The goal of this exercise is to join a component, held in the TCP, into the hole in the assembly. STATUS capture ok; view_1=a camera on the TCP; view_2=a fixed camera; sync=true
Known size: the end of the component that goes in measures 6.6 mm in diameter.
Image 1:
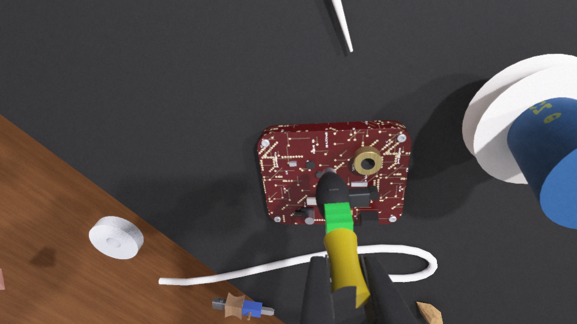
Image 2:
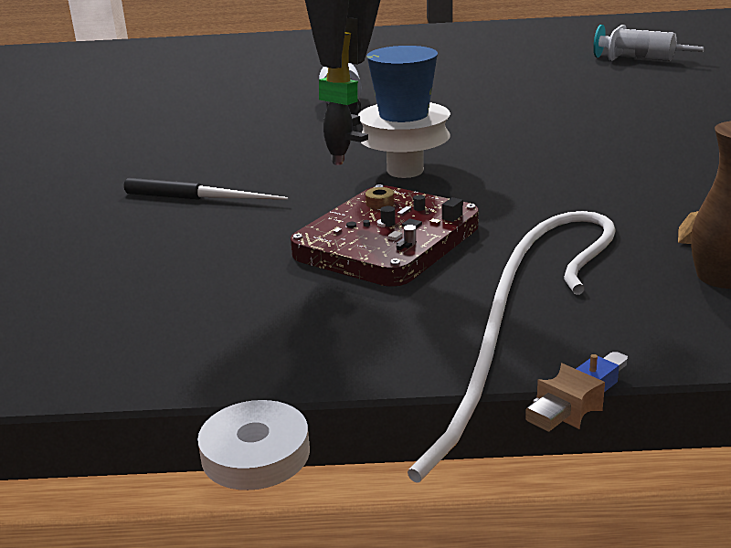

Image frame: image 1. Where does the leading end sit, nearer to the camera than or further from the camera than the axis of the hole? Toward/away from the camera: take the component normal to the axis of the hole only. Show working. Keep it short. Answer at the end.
Image 1: leading end at (328, 171), hole at (367, 164)
Image 2: leading end at (337, 163), hole at (379, 192)
Let g be the gap along the axis, d the offset away from image 1's camera, and s the offset to the right in image 1
s ≈ -19.4 mm
In image 1 it looks -0.2 mm out along the axis: 0.56 g + 0.82 d + 0.08 s = -0.2
In image 2 it looks 15.1 mm out along the axis: 0.92 g - 0.18 d + 0.33 s = 15.1
Solving: g = 20.9 mm, d = -12.6 mm
So: Nearer
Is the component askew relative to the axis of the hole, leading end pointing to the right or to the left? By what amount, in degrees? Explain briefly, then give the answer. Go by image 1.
Leading end at (328, 171)
50 mm back along its center line: (343, 259)
If it were straight, that would be at (329, 257)
The difference has a component of 13.5 px to the right
At about 3.06 px/mm, that's 13.5 / 3.06 = 4.4 mm
Its rear end leans asin(4.4 / 50) = 5° that way, so its leading end points to the left
So: Left, 5°
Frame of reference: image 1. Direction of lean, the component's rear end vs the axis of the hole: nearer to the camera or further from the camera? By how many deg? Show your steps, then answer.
Leading end at (328, 171)
50 mm back along its center line: (343, 259)
If it were straight, that would be at (329, 257)
The difference has a component of 2.9 px further from the camera
At about 2.06 px/mm, that's 2.9 / 2.06 = 1.4 mm
Its rear end leans asin(1.4 / 50) = 2° that way, so its leading end points nearer to the camera
So: Further, 2°
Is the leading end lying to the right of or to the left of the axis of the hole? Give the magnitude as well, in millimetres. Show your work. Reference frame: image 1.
Leading end at (328, 171), hole at (367, 164)
Gap along the axis ≈ 20.9 mm
Pushed straight in, it lands at (328, 148)
Its miss has a component of 37.7 px to the left
Scale that way ≈ 1.95 px/mm
Offset = 37.7 / 1.95 = 19.3 mm
So: Left, 19.3 mm
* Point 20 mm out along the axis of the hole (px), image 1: (372, 187)
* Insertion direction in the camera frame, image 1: [0.10, -0.54, 0.83]
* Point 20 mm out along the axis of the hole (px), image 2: (378, 155)
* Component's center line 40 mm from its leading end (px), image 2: (338, 83)
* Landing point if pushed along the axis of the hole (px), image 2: (340, 202)
